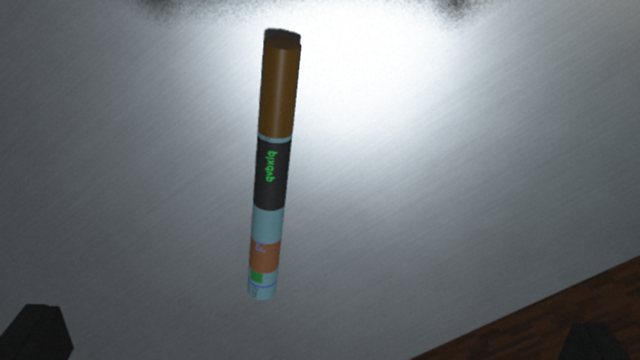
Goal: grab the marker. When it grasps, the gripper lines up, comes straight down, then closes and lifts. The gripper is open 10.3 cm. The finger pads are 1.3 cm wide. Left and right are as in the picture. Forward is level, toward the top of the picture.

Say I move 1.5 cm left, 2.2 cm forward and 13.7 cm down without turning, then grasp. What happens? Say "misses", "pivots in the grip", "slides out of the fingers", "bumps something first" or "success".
success

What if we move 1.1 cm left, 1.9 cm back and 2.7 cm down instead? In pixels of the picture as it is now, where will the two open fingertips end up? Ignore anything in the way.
(92, 297) and (466, 309)

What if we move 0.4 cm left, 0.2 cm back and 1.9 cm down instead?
(90, 271) and (511, 285)

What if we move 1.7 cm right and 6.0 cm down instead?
(209, 177) and (541, 187)
